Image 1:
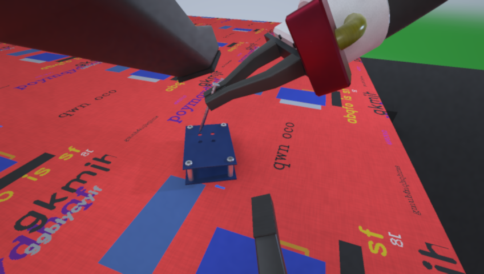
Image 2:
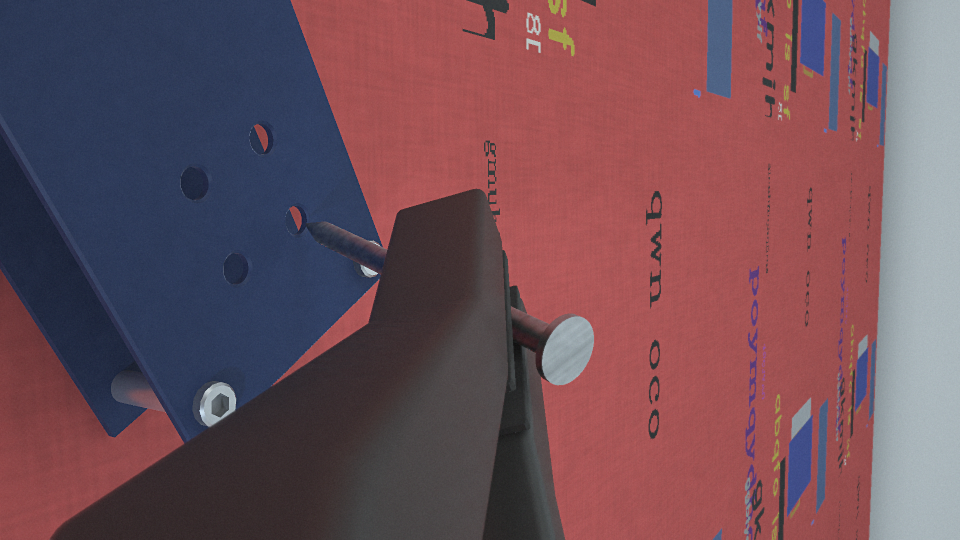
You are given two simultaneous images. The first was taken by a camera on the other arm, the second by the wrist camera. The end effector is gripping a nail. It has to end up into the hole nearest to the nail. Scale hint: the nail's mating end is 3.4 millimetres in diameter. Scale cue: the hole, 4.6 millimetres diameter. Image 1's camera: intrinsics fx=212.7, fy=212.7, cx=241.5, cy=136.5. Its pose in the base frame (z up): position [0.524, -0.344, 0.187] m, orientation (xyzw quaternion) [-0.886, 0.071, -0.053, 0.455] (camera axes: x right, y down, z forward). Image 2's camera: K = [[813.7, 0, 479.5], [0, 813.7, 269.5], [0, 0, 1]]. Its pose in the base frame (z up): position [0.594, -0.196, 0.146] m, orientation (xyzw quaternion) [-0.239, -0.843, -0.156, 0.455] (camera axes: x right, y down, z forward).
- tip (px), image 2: x=306, y=224
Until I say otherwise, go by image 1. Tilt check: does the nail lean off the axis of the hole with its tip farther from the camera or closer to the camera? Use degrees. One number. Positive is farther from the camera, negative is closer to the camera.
-1.6
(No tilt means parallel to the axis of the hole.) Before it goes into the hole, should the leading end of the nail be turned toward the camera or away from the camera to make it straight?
away
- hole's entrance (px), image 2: x=298, y=220
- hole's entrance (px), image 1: x=199, y=134
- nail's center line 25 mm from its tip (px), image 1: x=206, y=112
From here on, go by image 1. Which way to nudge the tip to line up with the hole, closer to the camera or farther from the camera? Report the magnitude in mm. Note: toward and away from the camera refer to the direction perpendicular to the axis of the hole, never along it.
0.7 mm closer
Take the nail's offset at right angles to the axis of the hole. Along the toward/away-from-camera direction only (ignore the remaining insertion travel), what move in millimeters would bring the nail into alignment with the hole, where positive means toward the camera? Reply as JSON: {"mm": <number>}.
{"mm": 0.7}
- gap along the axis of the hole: 1.5 mm
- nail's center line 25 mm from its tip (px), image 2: x=396, y=268
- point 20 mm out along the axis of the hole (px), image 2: x=399, y=222
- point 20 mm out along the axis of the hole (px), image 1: x=198, y=118
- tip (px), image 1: x=199, y=132
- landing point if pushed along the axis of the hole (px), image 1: x=199, y=133
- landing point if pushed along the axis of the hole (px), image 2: x=299, y=224
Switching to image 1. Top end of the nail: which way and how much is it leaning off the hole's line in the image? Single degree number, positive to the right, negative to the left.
20.8°
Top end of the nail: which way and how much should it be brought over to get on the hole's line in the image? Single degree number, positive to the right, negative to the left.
-20.8°
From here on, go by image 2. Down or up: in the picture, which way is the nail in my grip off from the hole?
down
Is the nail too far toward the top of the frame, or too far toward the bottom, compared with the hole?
Too far toward the bottom
